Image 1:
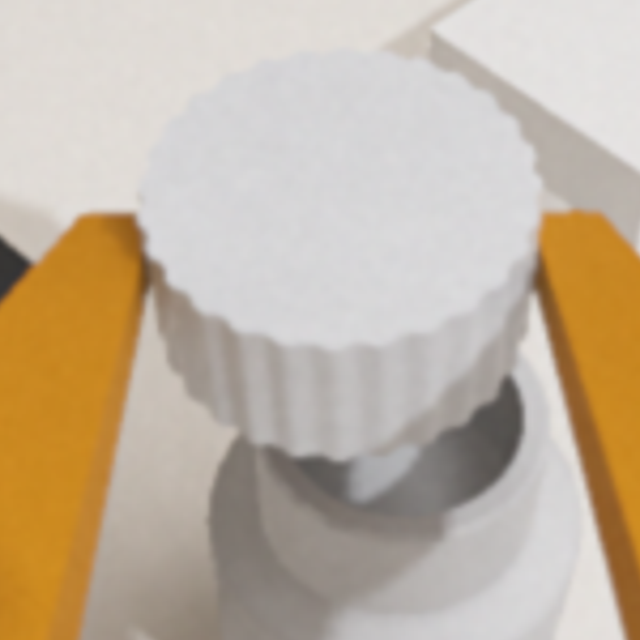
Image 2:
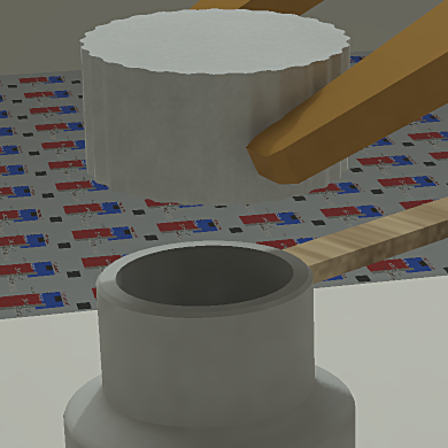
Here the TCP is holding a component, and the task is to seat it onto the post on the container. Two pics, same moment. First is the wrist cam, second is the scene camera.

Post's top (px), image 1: [403, 413]
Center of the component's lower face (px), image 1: [343, 303]
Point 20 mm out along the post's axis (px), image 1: [411, 304]
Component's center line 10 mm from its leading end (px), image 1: [341, 240]
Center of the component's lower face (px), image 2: [217, 162]
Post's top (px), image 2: [204, 274]
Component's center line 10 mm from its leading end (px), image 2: [216, 94]
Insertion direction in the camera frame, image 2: [0.01, 0.94, 0.35]
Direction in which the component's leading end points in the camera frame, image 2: [-0.01, 0.92, 0.38]
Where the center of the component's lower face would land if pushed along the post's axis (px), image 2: [222, 288]
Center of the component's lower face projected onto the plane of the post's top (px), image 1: [341, 408]
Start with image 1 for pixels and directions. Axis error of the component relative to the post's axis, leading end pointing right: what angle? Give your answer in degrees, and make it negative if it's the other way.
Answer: 2
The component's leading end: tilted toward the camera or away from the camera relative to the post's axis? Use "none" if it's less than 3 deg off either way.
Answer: none
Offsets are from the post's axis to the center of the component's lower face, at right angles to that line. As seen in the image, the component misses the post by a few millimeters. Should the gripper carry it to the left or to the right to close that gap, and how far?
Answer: To the right, 7 mm
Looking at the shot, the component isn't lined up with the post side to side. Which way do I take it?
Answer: Right
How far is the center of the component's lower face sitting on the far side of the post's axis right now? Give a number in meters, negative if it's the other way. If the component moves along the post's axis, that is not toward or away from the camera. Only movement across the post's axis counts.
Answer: 0.000
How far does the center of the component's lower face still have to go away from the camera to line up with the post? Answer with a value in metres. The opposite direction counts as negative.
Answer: 0.000
